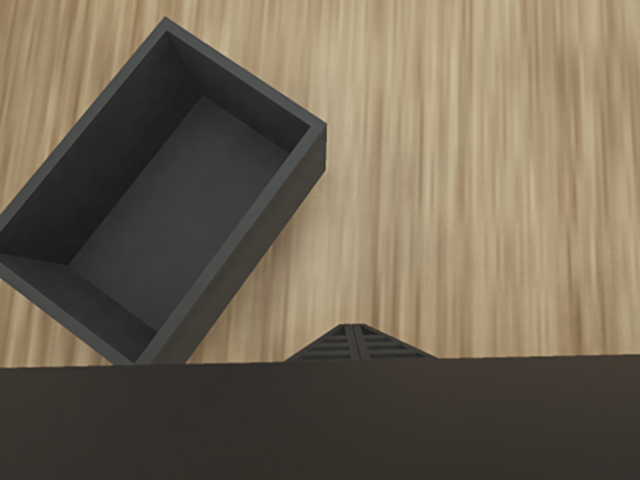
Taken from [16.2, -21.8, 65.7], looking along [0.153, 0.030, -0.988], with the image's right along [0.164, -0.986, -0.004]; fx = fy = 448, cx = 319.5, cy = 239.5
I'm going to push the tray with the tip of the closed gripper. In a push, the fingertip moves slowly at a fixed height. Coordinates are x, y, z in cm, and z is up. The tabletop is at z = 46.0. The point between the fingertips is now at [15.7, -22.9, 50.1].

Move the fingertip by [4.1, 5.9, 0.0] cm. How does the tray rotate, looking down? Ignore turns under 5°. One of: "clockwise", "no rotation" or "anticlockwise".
anticlockwise

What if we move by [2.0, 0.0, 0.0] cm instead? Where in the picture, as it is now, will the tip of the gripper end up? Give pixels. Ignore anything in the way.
[360, 270]

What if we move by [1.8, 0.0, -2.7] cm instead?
[353, 282]

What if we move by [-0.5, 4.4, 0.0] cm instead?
[221, 322]

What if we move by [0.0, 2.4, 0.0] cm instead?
[283, 317]

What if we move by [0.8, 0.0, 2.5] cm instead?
[361, 303]
